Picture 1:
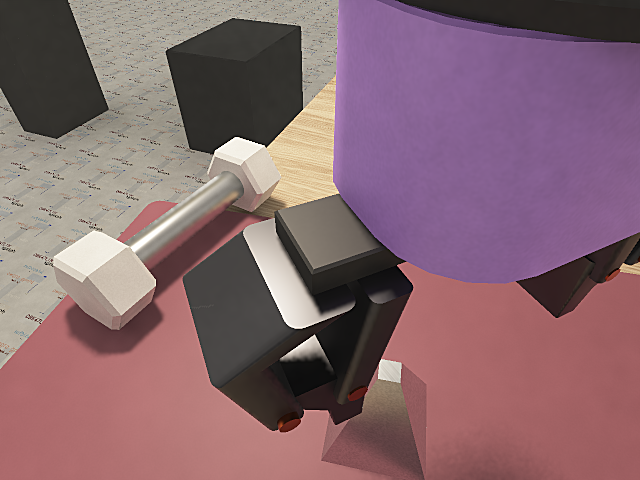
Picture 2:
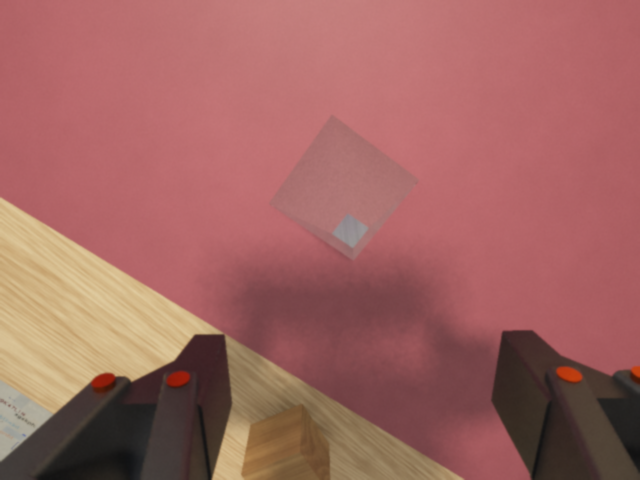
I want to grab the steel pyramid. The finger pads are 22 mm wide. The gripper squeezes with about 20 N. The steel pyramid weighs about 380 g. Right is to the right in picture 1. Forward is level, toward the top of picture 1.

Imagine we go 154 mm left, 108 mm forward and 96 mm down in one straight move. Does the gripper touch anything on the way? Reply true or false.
true
